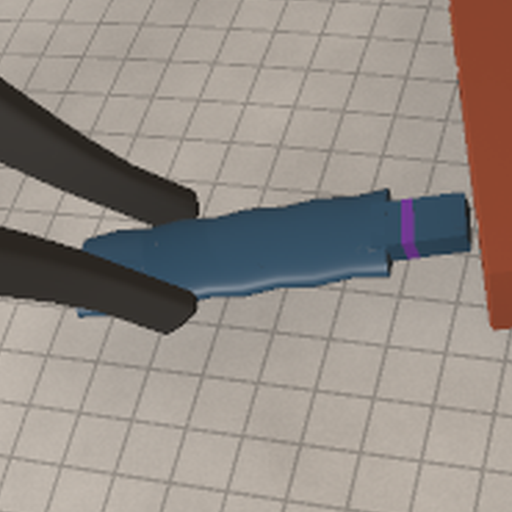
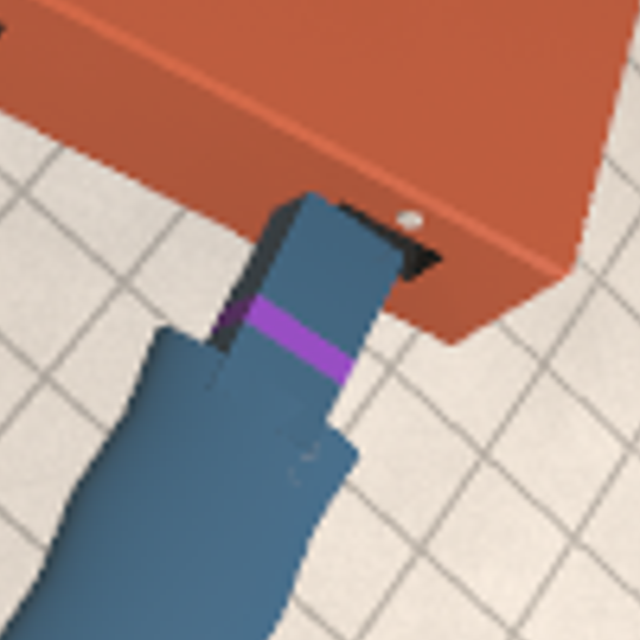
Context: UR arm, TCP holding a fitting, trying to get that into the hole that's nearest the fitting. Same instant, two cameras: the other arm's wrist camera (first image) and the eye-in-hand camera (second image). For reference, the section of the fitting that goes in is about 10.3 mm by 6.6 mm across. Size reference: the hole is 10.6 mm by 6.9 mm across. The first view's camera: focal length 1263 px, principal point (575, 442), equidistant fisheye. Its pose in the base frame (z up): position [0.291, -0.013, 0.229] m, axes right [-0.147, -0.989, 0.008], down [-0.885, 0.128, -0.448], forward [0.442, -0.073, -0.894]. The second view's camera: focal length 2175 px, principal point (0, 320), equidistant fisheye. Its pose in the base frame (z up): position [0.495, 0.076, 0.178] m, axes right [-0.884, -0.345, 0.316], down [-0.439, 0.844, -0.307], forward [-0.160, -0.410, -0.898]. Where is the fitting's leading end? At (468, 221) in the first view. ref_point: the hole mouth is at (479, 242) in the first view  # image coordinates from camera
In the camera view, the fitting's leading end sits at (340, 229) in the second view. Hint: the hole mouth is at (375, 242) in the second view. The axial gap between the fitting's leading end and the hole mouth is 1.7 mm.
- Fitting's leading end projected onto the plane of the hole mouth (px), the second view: (346, 213)

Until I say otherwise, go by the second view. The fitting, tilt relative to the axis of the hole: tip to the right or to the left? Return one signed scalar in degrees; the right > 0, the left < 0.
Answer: 7.2

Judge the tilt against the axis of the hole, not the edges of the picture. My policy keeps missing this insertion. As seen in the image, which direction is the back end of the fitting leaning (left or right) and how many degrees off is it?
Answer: Left, 7.2 degrees
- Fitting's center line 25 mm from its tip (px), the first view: (347, 237)
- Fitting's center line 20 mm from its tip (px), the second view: (241, 430)
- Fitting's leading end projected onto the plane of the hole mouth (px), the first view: (476, 220)
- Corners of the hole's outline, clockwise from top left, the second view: (306, 228), (341, 200), (446, 257), (408, 282)

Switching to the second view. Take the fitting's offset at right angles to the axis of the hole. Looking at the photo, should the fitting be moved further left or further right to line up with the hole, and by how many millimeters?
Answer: Further right, 3 mm
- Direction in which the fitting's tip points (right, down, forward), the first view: [0.99, -0.10, -0.08]

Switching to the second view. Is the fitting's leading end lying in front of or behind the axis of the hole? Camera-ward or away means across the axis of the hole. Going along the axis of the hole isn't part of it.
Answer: In front

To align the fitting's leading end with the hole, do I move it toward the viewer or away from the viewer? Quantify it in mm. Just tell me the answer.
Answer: 3 mm away
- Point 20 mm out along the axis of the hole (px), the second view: (310, 444)

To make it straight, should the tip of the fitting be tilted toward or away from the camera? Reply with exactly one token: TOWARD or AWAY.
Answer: AWAY

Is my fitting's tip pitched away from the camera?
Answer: No.
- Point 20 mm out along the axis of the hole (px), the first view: (380, 255)

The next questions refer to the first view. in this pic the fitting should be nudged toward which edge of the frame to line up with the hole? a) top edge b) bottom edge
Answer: b

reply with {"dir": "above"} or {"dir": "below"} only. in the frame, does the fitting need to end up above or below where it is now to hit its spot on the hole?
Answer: {"dir": "below"}
